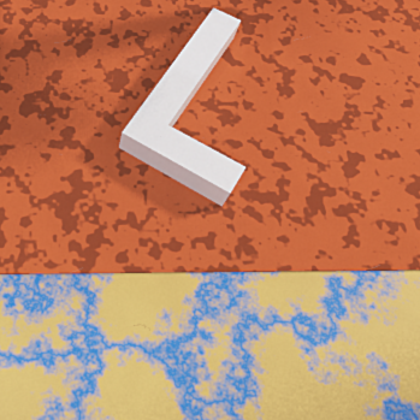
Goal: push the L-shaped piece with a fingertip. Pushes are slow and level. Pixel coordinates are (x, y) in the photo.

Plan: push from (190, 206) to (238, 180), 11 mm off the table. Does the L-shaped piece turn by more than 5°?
Yes

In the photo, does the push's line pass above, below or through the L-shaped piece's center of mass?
Below it

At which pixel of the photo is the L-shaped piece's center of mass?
(185, 105)
